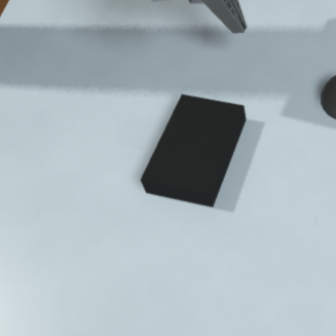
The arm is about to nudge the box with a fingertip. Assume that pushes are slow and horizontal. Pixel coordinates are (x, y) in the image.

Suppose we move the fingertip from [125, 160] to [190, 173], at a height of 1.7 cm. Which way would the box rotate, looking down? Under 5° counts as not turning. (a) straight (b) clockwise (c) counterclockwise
c
